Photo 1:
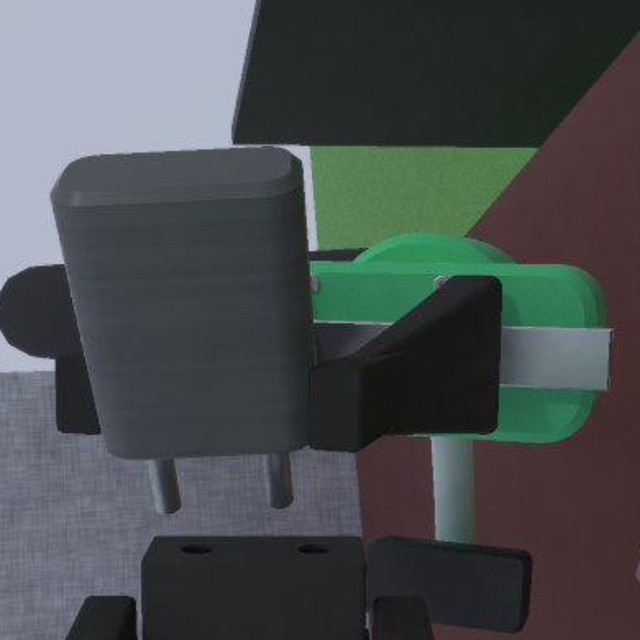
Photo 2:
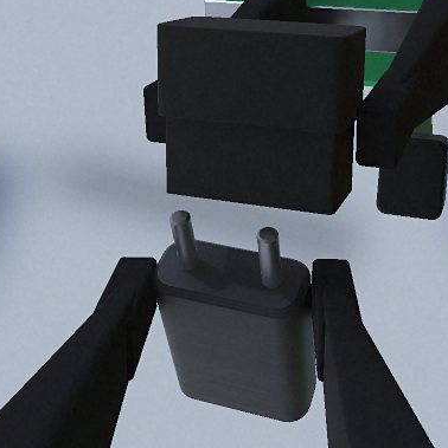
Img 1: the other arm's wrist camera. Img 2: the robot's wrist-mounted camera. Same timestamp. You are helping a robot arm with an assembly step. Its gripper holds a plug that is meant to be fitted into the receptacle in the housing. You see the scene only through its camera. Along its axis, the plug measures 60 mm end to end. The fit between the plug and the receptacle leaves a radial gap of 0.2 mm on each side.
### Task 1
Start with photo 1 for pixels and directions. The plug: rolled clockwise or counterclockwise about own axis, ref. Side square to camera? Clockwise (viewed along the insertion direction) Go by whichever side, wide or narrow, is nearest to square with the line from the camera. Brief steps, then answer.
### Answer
Across its tip, its midline runs from (156, 508) to (293, 502)
Square to the camera, that would run from (156, 515) to (292, 495)
So it's rolled about 9° clockwise
Answer: clockwise
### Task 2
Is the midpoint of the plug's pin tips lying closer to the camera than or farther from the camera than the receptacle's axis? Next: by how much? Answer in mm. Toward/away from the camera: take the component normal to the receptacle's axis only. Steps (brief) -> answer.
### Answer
Photo 1: tip at (224, 505), receptacle at (256, 549)
Photo 2: tip at (222, 224), receptacle at (260, 191)
Let g be the gap along the axis, d the offset away from photo 1's camera, and s the offset to the right in photo 1
s ≈ -5.2 mm
In photo 1 it looks 7.4 mm out along the axis: 0.96 g + 0.27 d = 7.4
In photo 2 it looks -7.5 mm across the axis (right is positive): -0.4 d + 0.92 s = -7.5
Solving: g = 5.8 mm, d = 6.8 mm
Answer: 6.8 mm farther
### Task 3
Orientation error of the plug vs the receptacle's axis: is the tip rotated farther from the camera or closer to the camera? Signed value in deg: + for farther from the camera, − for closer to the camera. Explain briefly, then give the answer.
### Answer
If it were straight, the plug would be seen about 76° from end-on
It's seen about 50° from end-on
Its back end leans 76 - 50 = 26° closer to the camera, so its tip points farther from the camera
Answer: +26
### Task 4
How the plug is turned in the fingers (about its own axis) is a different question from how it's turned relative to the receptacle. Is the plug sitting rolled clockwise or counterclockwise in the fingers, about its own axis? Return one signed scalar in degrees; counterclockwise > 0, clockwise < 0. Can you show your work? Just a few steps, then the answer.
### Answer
Across its tip, its midline runs from (156, 508) to (293, 502)
Square in the fingers, that would run from (162, 495) to (289, 515)
So it's rolled about 17° counterclockwise
Answer: +17
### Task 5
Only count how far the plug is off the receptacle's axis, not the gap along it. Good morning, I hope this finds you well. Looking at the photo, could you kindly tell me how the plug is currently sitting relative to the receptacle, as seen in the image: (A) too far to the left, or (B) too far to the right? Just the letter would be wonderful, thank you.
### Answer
A
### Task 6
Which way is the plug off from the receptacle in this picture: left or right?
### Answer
left
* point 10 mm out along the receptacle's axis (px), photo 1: (256, 489)
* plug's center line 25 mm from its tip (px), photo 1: (207, 383)
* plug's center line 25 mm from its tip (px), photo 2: (234, 299)
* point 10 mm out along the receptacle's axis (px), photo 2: (259, 236)
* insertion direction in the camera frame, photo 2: [0.03, -0.98, -0.20]
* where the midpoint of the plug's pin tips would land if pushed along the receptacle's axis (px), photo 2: (222, 197)
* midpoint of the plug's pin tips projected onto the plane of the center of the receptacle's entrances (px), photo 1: (225, 538)
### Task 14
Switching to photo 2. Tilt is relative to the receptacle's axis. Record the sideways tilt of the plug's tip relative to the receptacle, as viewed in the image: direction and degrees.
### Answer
Left, 6°
